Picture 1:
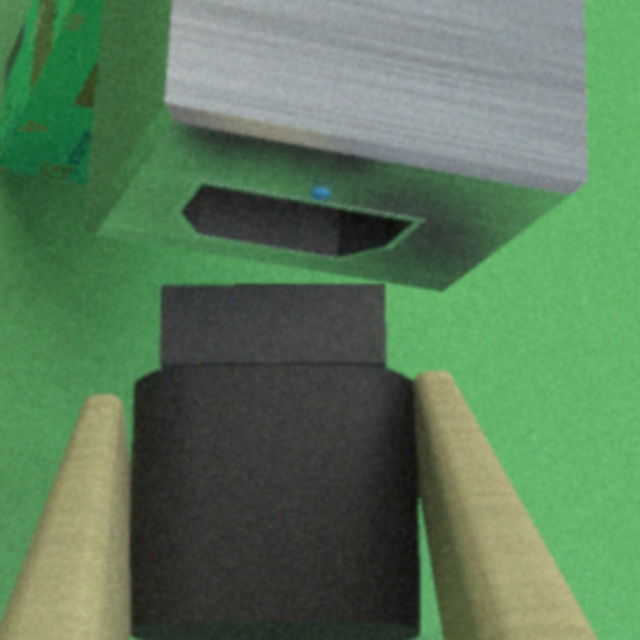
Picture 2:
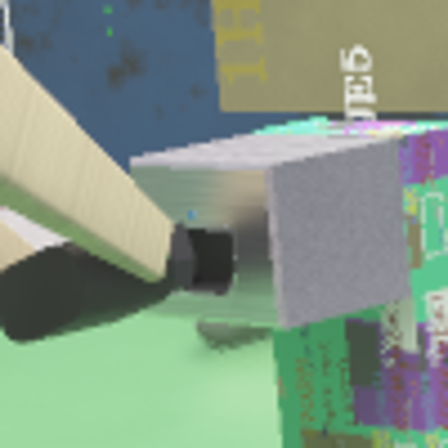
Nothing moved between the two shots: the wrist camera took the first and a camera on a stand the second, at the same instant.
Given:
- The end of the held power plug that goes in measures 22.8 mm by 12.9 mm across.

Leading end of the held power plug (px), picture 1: [273, 304]
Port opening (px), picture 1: [288, 225]
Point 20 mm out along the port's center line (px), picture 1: [280, 404]
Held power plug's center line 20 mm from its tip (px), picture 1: [274, 490]
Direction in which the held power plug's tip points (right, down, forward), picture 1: [0.01, -0.94, 0.35]
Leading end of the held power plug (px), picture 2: [159, 267]
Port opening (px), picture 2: [196, 260]
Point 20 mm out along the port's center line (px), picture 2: [125, 277]
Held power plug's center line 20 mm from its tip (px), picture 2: [90, 283]
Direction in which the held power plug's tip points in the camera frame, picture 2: [0.70, -0.06, 0.72]
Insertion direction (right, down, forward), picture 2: [0.73, -0.08, 0.68]
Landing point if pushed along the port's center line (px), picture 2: [192, 259]
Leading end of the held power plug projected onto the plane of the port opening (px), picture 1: [277, 222]

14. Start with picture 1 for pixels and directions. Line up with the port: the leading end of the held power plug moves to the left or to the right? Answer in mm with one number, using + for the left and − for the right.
-1.2

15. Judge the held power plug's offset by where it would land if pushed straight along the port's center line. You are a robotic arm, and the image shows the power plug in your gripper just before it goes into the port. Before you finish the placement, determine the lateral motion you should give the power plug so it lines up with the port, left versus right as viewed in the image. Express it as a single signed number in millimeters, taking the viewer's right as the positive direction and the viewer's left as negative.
+1.2 mm

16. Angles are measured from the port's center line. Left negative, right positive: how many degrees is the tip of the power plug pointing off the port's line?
-3°

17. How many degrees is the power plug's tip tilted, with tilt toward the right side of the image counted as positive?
-3°

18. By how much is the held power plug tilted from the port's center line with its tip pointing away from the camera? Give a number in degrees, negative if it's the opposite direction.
0

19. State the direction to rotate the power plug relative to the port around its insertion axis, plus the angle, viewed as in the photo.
clockwise, 20°
